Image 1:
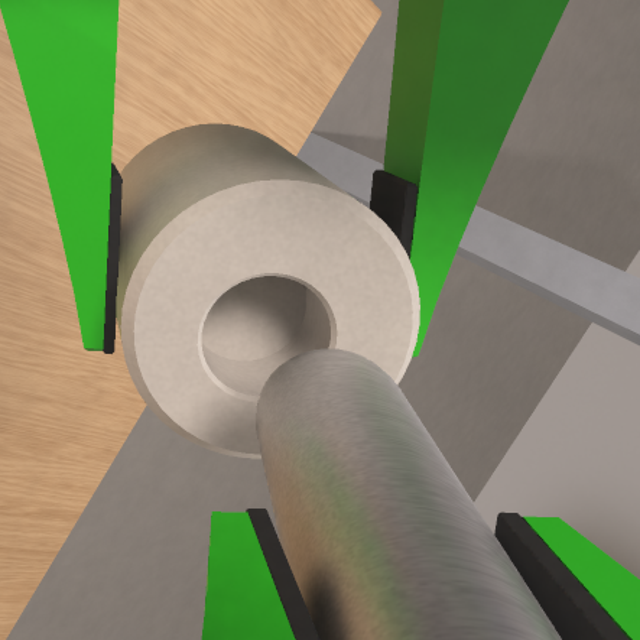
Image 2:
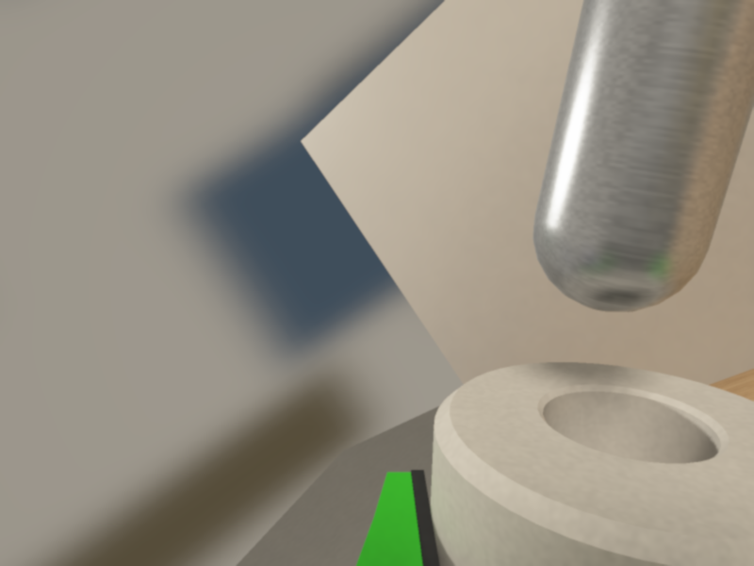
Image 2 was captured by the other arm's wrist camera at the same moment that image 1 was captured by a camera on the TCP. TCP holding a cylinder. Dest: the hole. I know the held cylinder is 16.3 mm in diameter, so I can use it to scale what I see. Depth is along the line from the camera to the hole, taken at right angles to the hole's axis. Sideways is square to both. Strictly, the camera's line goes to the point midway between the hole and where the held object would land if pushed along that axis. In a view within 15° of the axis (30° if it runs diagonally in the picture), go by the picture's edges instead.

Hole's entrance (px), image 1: (267, 339)
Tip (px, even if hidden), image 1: (319, 394)
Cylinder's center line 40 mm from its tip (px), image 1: (410, 612)
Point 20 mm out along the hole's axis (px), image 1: (311, 412)
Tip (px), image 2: (597, 306)
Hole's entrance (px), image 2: (627, 418)
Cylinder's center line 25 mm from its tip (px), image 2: (665, 50)
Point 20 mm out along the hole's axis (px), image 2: (651, 227)
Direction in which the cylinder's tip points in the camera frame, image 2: [-0.15, 0.95, 0.26]
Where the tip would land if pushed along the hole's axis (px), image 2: (586, 409)
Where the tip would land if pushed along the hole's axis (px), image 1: (293, 354)
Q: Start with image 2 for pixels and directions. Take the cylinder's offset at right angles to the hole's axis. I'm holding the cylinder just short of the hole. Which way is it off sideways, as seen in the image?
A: Left.
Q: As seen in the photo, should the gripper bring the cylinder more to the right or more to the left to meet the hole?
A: It should bring it more to the right.
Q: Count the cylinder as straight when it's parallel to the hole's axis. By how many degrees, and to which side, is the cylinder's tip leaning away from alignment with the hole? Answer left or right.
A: 8 degrees, left
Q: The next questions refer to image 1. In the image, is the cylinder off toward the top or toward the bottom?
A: Bottom
